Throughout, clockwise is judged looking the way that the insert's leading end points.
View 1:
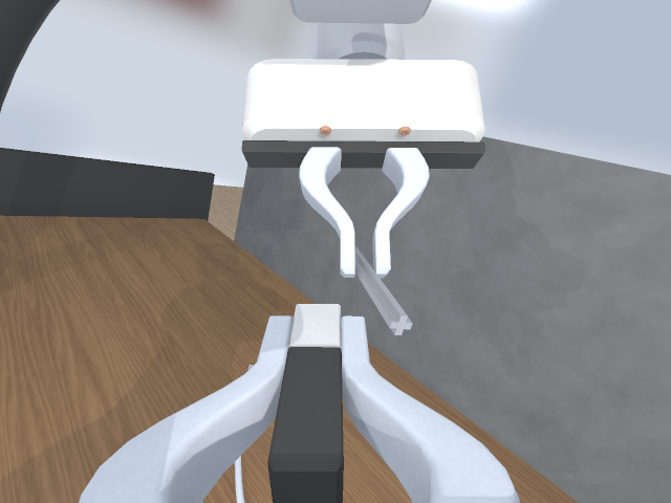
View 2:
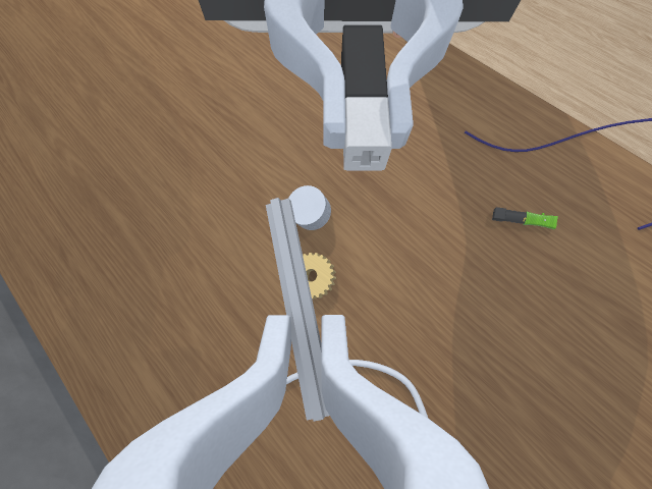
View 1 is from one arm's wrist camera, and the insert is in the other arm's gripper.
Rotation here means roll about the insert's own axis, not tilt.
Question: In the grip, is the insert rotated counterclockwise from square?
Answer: Yes

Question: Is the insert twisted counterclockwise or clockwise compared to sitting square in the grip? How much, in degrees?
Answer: Counterclockwise, 11.9°
